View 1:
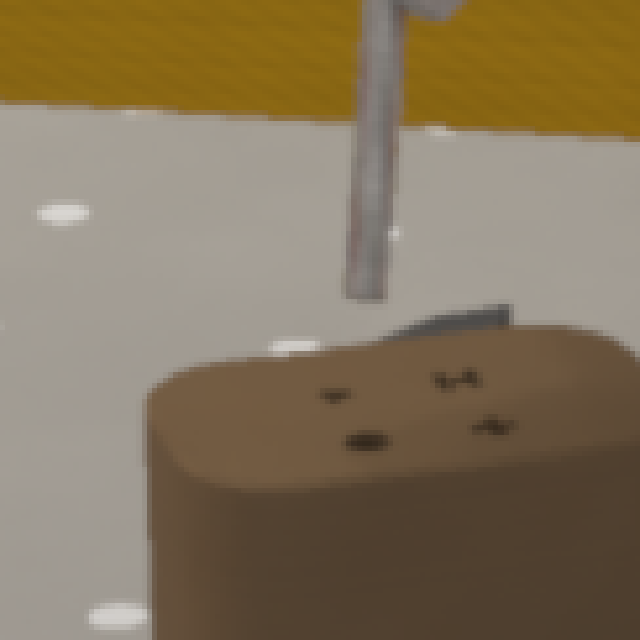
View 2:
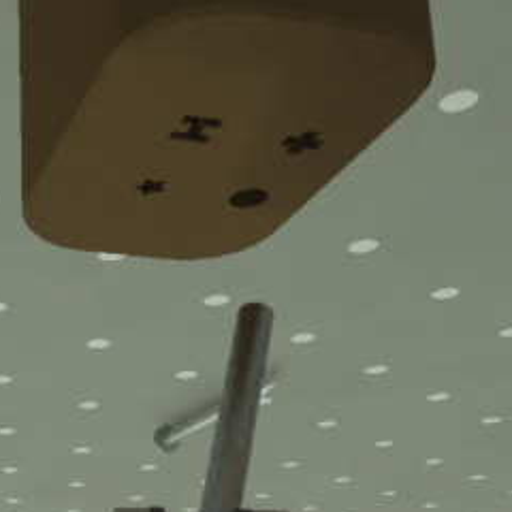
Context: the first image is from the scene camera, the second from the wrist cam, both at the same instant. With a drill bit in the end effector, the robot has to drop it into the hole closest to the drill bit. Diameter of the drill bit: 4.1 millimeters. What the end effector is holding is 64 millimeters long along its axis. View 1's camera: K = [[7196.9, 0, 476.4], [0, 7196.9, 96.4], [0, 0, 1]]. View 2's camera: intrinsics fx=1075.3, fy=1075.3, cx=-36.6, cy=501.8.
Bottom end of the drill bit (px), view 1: (365, 300)
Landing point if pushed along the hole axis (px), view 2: (248, 198)
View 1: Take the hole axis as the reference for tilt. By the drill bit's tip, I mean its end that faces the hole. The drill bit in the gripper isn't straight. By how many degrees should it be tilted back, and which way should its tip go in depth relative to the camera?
20°, tip away from the camera
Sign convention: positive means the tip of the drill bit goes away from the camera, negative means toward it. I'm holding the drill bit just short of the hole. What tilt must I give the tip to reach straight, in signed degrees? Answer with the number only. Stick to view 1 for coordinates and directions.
20
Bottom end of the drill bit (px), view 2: (256, 311)
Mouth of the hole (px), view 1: (368, 442)
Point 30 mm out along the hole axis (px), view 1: (360, 136)
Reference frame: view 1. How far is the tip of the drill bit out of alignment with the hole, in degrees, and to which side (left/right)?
5 degrees, left
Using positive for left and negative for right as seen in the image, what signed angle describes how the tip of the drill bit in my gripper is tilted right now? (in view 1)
5°
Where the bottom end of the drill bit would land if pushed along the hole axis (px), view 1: (368, 442)
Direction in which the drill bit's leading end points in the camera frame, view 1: [-0.07, 1.00, -0.02]
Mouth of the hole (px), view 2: (248, 198)
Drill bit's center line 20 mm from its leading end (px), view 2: (229, 460)
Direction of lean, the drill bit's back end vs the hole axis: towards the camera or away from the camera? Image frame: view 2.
Towards
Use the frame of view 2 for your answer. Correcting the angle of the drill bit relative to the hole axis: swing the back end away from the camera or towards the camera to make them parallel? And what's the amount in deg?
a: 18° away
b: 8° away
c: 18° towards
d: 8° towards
a
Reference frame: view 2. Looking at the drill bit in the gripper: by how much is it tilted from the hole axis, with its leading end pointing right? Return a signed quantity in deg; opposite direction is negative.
11
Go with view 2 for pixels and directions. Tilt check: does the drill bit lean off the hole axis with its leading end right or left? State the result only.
Right
